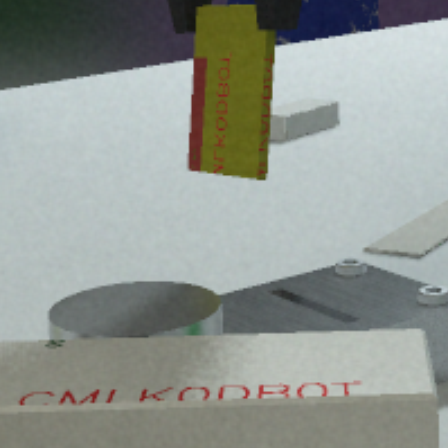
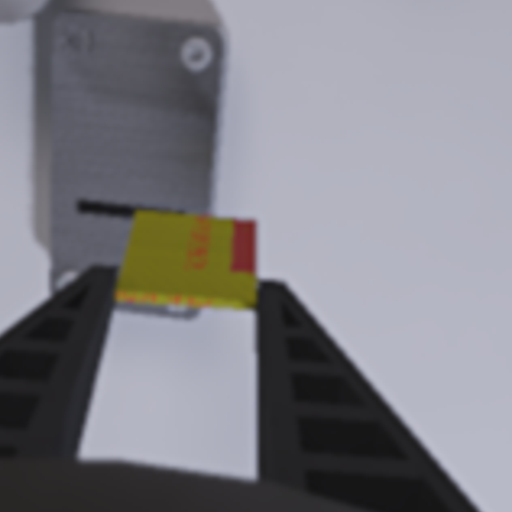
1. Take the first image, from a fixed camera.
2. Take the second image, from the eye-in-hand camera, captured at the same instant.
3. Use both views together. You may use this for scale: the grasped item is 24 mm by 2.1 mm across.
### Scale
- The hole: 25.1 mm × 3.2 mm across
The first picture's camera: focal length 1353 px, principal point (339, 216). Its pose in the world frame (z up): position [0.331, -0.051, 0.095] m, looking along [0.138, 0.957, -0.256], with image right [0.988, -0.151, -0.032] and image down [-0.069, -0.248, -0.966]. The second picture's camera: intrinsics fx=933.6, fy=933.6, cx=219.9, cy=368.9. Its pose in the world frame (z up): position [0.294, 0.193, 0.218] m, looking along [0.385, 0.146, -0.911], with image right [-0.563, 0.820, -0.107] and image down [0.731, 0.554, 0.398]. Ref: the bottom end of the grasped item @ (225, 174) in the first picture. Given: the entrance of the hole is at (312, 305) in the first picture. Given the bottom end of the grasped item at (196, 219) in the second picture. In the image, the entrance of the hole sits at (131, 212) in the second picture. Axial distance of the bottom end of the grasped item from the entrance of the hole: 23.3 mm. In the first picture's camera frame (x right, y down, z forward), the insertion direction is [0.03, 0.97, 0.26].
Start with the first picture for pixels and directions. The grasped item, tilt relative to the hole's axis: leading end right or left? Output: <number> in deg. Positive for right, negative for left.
-6.2

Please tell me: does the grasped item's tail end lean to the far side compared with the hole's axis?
Yes

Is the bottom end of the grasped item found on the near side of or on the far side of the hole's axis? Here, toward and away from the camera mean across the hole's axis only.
Far side

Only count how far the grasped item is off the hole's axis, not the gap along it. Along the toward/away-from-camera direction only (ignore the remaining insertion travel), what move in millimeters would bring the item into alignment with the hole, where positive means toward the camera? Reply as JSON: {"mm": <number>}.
{"mm": 10.7}
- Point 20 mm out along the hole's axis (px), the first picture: (308, 201)
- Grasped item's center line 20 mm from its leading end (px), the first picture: (232, 69)
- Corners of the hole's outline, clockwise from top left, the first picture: (267, 292), (280, 288), (361, 319), (347, 323)
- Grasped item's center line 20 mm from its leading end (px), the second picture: (190, 267)
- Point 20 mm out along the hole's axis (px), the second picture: (112, 235)
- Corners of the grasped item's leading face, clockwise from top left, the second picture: (136, 209), (257, 219), (256, 228), (136, 218)
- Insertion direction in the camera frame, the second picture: [0.11, -0.40, 0.91]
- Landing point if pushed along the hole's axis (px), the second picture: (210, 192)
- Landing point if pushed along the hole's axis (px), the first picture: (232, 291)

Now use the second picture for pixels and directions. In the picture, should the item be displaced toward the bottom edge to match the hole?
Yes

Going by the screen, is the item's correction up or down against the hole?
The correction is down on the screen.
